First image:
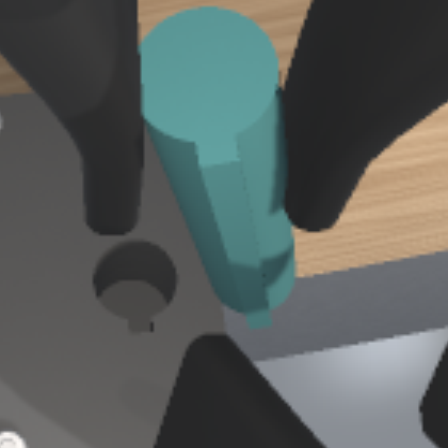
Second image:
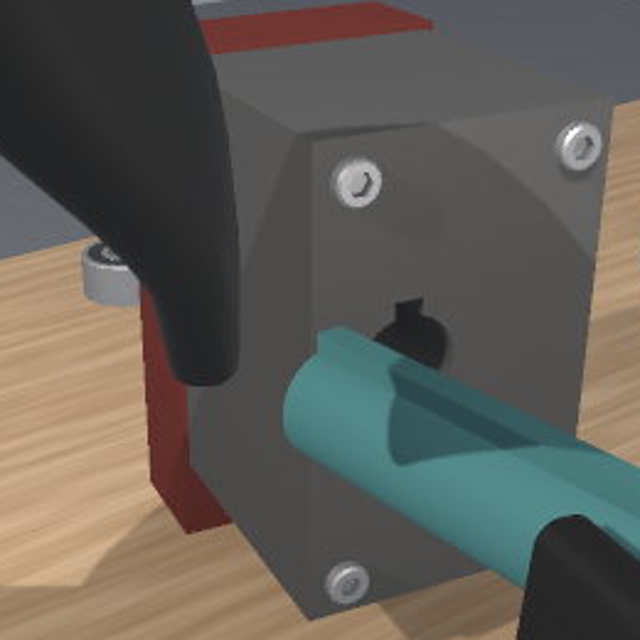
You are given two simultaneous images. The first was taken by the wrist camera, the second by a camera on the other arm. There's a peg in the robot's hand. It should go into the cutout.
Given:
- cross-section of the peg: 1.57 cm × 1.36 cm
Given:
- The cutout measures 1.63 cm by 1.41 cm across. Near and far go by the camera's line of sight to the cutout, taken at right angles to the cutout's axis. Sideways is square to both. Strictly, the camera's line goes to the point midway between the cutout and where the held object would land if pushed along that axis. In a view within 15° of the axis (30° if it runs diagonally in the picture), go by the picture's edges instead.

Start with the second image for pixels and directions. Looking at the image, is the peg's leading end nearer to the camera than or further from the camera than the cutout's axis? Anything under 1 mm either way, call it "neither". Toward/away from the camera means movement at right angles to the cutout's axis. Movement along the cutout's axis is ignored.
Nearer

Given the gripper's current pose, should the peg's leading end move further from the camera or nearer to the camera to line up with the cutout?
Further

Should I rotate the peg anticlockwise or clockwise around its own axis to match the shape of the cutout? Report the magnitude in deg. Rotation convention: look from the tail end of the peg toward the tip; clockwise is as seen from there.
Anticlockwise, 0.4 degrees

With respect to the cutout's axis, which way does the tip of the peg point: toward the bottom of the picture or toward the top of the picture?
Down

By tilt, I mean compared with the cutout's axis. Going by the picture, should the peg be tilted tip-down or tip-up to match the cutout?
tip-up

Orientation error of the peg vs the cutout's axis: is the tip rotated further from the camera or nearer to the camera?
Nearer

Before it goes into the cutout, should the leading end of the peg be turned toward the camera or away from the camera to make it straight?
away
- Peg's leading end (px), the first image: (252, 271)
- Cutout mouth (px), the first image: (135, 279)
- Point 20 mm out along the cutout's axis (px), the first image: (139, 236)
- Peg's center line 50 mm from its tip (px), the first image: (223, 149)
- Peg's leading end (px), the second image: (329, 400)
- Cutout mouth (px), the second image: (406, 365)
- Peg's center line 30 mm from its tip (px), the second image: (523, 508)
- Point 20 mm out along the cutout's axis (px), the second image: (492, 435)
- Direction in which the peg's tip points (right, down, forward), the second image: [-0.56, -0.32, 0.76]
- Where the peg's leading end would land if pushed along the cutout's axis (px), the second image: (284, 357)
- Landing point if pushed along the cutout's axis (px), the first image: (242, 295)

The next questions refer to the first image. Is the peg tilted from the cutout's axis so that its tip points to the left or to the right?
Right

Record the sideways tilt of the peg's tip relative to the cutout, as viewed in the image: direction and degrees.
Right, 10.4°
